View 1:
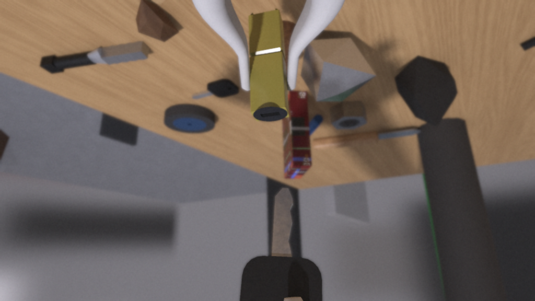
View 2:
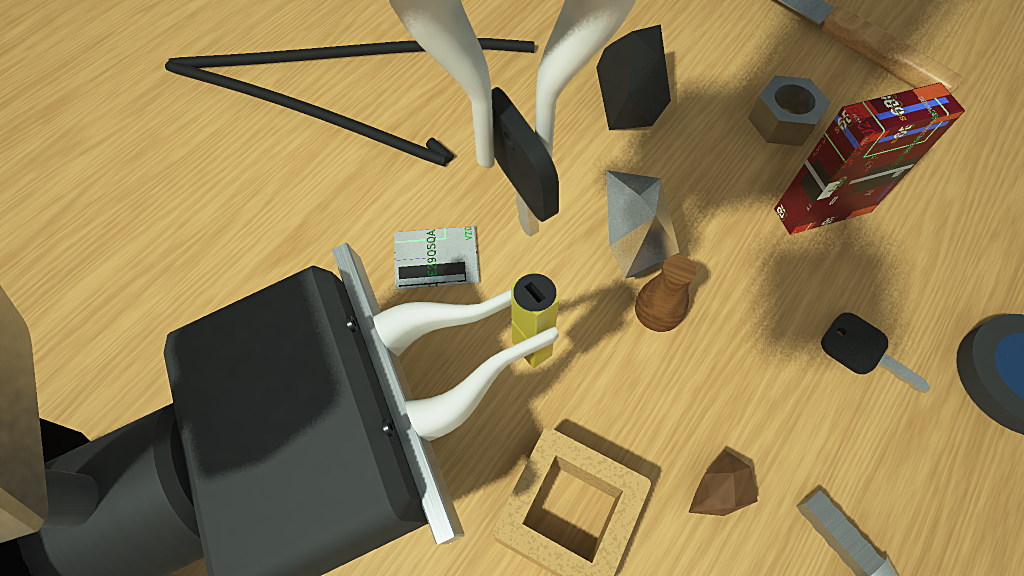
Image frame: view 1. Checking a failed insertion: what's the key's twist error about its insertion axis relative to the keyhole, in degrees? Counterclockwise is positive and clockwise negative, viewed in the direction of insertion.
-6°
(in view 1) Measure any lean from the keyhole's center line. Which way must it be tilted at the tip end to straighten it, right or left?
left
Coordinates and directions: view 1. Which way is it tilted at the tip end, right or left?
right
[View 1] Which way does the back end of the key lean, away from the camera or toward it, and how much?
Toward the camera, 7 degrees.
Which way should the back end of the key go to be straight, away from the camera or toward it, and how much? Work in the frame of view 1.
Away from the camera, 7 degrees.
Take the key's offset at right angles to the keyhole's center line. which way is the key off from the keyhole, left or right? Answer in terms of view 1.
right
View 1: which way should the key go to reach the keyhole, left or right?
left
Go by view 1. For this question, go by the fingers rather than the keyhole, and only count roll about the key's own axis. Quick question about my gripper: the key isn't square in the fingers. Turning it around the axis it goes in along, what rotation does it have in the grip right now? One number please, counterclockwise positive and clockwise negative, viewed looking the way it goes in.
31°
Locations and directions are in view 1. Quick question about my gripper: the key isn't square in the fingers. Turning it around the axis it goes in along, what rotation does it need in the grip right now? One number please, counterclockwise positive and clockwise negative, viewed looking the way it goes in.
-31°
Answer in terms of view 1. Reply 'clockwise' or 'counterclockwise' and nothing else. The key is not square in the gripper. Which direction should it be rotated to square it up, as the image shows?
clockwise
